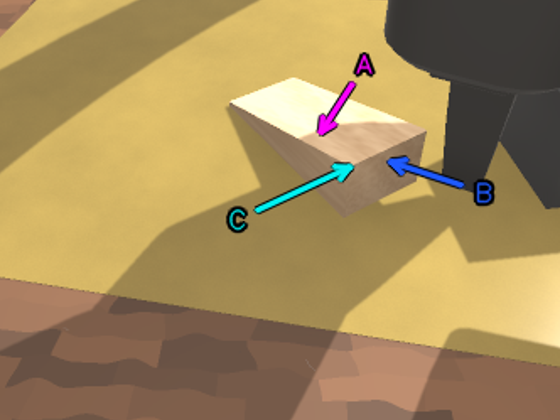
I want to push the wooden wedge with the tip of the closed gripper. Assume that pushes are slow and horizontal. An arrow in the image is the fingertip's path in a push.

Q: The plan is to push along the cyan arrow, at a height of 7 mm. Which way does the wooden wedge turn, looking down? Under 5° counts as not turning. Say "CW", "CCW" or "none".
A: CCW
